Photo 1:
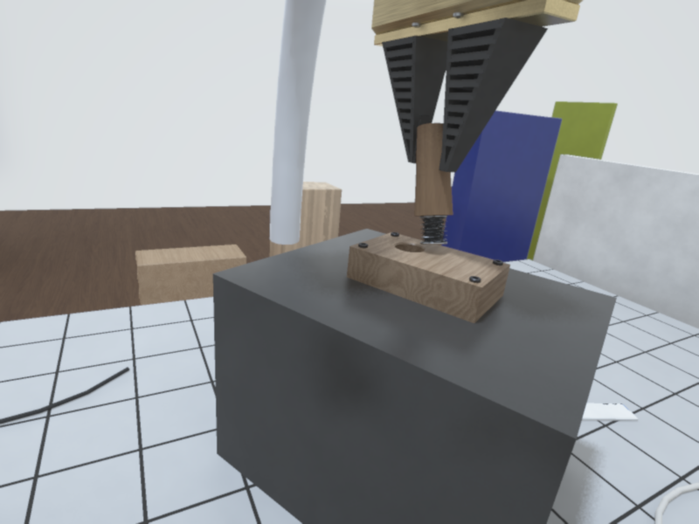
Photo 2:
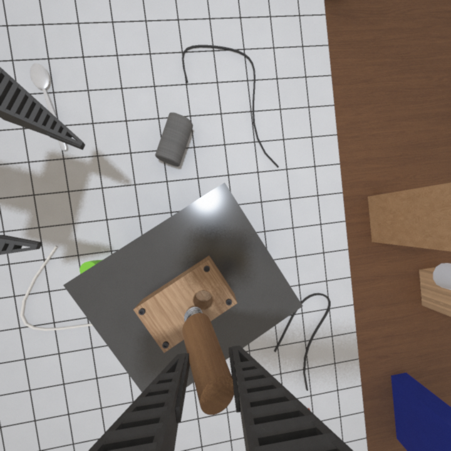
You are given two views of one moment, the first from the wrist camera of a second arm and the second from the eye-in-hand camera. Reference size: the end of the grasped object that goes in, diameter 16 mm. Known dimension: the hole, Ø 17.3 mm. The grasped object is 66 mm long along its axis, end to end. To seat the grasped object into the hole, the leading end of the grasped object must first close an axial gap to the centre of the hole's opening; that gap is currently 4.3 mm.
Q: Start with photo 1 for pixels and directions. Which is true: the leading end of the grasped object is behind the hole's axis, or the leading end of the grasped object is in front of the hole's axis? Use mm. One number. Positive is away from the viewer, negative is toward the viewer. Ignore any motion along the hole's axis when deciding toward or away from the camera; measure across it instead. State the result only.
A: -1.0
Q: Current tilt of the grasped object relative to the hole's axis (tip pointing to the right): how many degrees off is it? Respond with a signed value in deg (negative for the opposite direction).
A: 9.5
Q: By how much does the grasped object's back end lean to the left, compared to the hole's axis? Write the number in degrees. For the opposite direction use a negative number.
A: 9.5
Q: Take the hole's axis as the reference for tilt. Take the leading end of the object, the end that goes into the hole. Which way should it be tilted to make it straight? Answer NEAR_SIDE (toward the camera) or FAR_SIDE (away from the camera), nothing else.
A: FAR_SIDE
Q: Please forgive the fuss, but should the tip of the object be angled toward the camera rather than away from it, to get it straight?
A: No
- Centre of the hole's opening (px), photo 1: [409, 247]
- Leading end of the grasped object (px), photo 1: [433, 243]
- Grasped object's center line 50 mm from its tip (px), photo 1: [432, 155]
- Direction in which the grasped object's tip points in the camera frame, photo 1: [0.02, 1.00, 0.08]
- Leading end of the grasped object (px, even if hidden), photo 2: [193, 315]
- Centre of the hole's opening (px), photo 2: [203, 300]
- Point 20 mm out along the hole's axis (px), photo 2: [201, 313]
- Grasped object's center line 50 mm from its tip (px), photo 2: [209, 365]
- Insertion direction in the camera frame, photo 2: [-0.07, -0.02, 1.00]
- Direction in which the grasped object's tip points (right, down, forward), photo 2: [-0.35, -0.01, 0.94]
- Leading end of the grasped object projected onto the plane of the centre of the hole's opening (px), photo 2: [193, 312]
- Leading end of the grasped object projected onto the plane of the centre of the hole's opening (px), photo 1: [432, 251]
